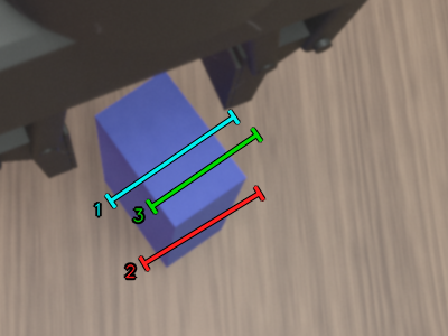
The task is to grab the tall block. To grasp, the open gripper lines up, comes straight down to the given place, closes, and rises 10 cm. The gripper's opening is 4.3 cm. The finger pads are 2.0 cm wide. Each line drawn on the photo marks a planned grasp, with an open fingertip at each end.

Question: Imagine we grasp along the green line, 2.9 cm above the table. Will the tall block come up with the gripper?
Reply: No.
